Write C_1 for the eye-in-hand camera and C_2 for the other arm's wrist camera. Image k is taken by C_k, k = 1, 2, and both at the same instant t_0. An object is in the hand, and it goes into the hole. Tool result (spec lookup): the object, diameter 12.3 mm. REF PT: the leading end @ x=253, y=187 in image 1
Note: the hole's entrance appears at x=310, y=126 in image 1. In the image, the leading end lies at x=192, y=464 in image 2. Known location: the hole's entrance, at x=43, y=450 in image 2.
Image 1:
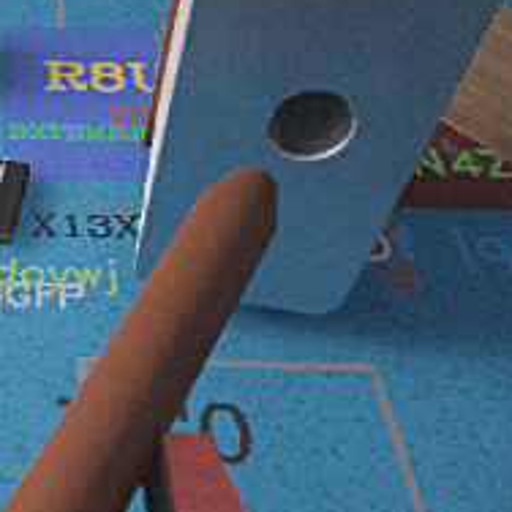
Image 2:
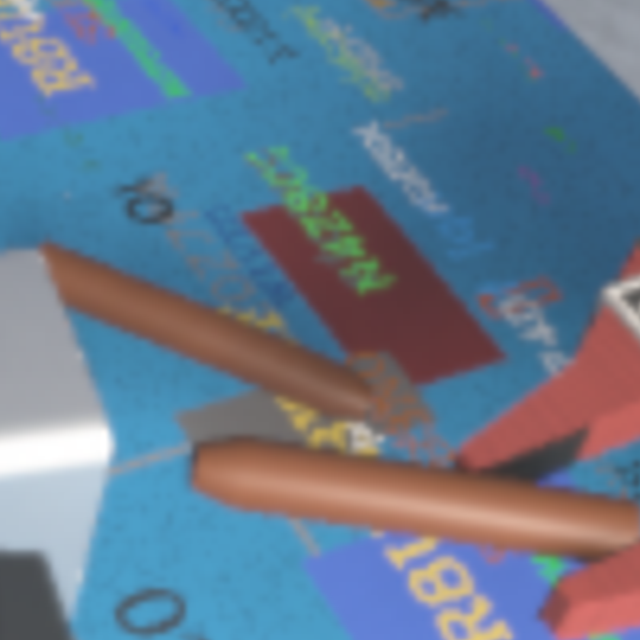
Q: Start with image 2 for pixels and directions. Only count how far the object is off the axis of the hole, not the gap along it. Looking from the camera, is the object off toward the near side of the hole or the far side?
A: Near side
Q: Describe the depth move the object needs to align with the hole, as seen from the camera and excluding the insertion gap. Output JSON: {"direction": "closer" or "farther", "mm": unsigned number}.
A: {"direction": "farther", "mm": 8.8}
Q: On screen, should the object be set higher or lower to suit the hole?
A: higher
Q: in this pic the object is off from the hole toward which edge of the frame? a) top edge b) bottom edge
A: b
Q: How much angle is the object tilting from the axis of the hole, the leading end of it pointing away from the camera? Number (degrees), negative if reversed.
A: 10
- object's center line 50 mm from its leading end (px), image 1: x=111, y=430
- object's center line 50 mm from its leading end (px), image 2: x=479, y=509
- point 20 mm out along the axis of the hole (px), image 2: x=157, y=434
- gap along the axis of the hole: 22.2 mm
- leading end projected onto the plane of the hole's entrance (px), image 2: x=62, y=482
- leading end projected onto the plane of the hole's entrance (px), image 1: x=257, y=101
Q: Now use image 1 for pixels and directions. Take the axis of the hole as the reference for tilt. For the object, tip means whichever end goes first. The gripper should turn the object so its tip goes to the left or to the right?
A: So the tip goes to the left.
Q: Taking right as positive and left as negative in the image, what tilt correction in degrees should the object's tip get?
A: -18°
